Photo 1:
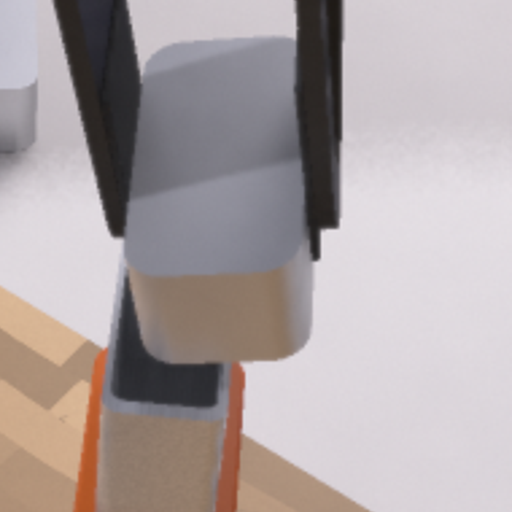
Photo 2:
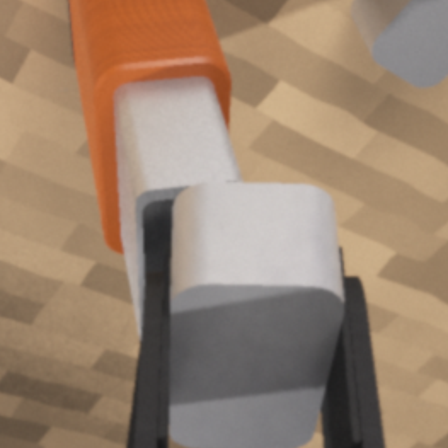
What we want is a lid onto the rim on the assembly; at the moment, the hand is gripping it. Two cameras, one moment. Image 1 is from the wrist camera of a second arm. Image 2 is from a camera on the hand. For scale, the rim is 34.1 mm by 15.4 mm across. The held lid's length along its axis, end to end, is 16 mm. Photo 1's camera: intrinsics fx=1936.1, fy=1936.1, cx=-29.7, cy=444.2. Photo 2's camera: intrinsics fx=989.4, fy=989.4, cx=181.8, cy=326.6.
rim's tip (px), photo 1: (173, 318)
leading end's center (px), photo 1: (232, 242)
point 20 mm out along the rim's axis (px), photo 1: (184, 199)
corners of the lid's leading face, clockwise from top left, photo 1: (162, 136), (319, 127), (310, 361), (139, 366)
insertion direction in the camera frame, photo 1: [0.01, 0.66, 0.75]
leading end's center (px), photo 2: (246, 279)
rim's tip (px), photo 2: (189, 273)
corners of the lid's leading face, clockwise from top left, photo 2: (173, 179), (339, 183), (303, 359), (171, 356)
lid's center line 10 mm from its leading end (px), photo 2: (247, 338)
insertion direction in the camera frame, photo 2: [-0.16, -0.75, 0.65]
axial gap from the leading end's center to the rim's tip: 8 mm
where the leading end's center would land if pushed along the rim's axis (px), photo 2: (234, 239)
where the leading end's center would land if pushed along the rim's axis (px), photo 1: (227, 290)

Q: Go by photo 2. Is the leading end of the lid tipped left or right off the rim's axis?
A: right

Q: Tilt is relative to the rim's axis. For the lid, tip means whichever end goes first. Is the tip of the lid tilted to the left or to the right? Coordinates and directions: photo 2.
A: The tip is tilted to the right.

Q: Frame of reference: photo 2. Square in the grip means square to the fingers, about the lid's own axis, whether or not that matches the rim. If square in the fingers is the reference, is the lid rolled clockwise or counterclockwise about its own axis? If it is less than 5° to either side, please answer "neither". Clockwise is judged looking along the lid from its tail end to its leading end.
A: neither

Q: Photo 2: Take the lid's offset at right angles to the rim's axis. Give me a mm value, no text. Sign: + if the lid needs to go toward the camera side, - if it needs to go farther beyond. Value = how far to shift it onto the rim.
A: -5

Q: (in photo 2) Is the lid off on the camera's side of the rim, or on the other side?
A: the camera's side

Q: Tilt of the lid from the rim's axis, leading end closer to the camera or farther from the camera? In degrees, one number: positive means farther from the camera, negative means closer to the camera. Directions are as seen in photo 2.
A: -3

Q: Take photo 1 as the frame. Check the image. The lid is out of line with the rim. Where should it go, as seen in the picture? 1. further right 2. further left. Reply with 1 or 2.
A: 2

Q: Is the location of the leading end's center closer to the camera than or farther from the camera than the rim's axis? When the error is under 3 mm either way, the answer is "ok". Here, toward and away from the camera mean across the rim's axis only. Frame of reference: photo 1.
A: farther

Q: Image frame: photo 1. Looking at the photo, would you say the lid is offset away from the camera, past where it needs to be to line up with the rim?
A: Yes
